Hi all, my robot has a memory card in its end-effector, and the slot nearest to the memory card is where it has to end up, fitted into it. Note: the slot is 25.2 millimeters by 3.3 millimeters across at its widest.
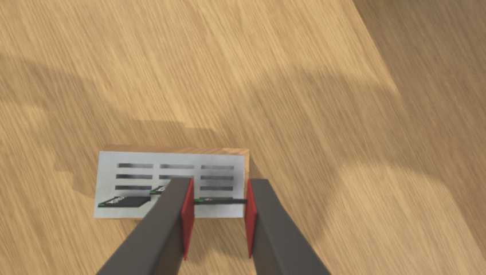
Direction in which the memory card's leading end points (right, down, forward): [-0.24, 0.28, 0.93]
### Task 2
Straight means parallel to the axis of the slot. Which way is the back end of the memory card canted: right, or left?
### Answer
It's canted right.
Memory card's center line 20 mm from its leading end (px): (218, 201)
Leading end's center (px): (214, 200)
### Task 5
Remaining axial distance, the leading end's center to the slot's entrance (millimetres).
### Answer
Can't tell exactly when looking along the axis: probably 28 to 44 mm. A side view would settle it.
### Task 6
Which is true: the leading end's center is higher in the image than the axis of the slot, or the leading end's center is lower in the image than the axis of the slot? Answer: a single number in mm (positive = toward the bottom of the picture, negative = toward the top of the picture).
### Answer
1.8
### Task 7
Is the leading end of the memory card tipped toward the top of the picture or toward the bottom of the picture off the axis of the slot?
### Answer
Down
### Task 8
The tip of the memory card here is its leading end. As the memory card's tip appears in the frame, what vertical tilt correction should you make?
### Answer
Tip tilted up
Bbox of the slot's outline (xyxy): [199, 186, 233, 191]
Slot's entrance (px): (216, 188)
